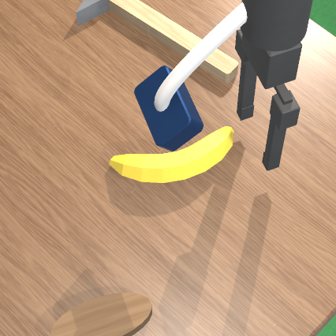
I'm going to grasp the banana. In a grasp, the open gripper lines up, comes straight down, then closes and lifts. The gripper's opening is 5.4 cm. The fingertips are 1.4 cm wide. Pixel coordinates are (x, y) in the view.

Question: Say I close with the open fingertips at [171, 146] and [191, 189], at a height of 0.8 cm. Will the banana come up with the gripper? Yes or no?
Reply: Yes
